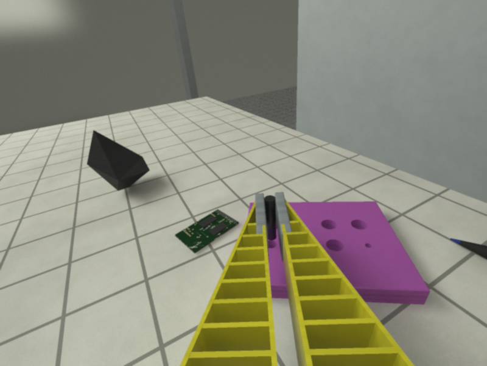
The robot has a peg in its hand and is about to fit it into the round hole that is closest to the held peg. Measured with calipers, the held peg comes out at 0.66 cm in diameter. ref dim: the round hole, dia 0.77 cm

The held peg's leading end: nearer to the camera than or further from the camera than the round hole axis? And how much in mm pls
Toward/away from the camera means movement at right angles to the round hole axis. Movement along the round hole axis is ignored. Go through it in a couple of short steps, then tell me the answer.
Tip at (271, 236), round hole at (270, 244)
Gap along the axis ≈ 7.4 mm
Pushed straight in, it lands at (271, 245)
Its miss has a component of 0.9 px nearer to the camera
Scale that way ≈ 1.08 px/mm
Offset = 0.9 / 1.08 = 0.8 mm
Final answer: nearer, 0.8 mm
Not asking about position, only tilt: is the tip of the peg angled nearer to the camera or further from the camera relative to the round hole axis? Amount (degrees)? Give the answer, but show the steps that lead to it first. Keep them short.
Tip at (271, 236)
30 mm back along its center line: (269, 198)
If it were straight, that would be at (269, 198)
The difference has a component of 0.0 px nearer to the camera
At about 0.95 px/mm, that's 0.0 / 0.95 = 0.0 mm
Its top leans asin(0.0 / 30) = 0° that way
Final answer: 0 degrees
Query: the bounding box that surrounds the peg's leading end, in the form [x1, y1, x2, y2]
[266, 233, 276, 240]
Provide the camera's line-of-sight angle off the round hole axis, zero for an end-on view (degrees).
46 degrees
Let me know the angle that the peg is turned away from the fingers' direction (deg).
90 degrees
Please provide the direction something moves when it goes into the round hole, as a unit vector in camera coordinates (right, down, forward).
[0.09, 0.86, 0.50]
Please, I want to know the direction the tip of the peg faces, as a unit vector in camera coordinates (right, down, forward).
[0.09, 0.86, 0.50]
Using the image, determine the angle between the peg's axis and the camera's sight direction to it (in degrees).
47 degrees
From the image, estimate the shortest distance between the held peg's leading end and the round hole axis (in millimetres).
1.1 mm
